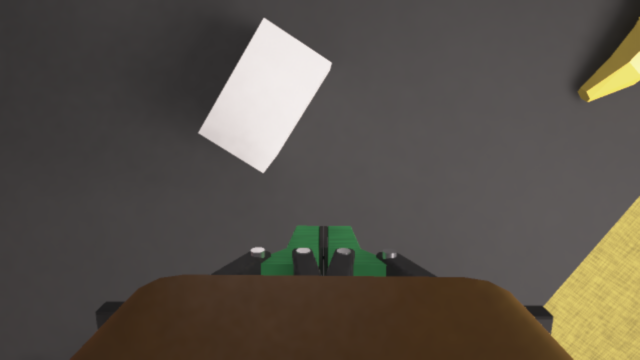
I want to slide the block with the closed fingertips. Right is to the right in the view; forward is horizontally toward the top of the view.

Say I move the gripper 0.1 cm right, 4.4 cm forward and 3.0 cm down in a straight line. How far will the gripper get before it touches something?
All the way
